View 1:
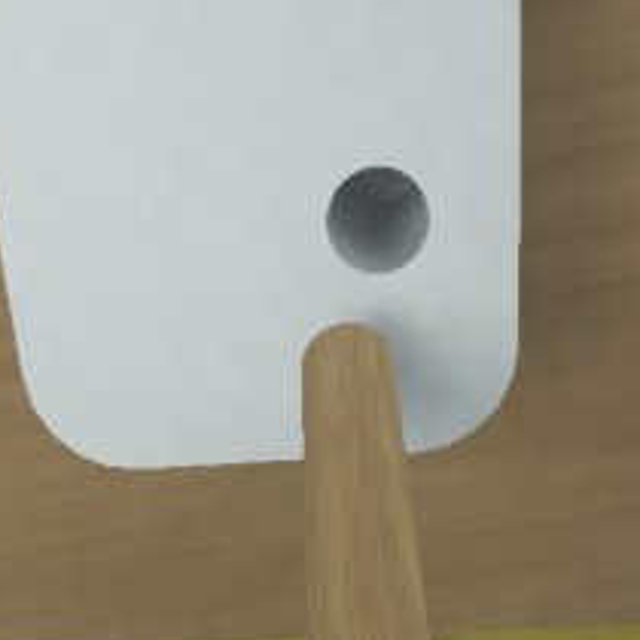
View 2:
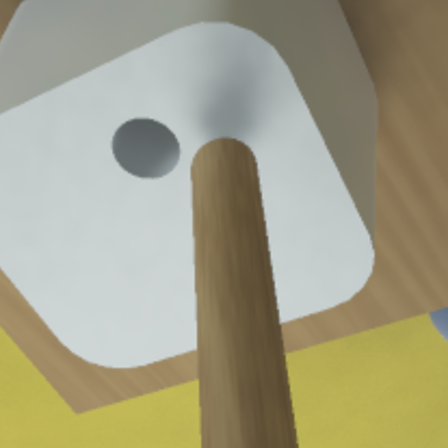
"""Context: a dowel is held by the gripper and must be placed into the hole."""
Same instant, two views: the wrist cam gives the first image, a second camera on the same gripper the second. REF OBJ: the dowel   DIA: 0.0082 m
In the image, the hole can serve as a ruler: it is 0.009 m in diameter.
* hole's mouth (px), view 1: [377, 221]
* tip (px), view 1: [347, 366]
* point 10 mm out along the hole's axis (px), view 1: [377, 246]
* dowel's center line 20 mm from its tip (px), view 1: [356, 489]
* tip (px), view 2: [224, 169]
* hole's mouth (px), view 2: [145, 149]
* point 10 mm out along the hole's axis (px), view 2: [132, 195]
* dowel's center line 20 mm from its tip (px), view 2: [231, 256]
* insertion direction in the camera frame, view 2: [0.15, -0.76, 0.63]
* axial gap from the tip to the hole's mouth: 6.7 mm
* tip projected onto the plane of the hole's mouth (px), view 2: [229, 138]
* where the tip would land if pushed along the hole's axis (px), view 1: [349, 345]

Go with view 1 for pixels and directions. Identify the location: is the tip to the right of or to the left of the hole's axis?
left

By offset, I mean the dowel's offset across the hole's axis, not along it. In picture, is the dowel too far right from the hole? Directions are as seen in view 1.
No

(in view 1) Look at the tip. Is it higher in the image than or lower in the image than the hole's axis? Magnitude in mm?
10.8 mm lower

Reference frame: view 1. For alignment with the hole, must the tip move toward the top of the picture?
yes

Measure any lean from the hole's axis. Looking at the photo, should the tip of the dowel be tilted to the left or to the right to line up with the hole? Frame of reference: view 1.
To the right.

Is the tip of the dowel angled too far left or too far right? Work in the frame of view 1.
Too far left

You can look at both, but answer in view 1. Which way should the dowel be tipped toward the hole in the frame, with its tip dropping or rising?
dropping

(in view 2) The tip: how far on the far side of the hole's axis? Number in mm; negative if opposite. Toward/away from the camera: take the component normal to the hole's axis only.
-4.5

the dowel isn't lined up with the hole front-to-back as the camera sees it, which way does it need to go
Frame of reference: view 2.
back, away from the camera
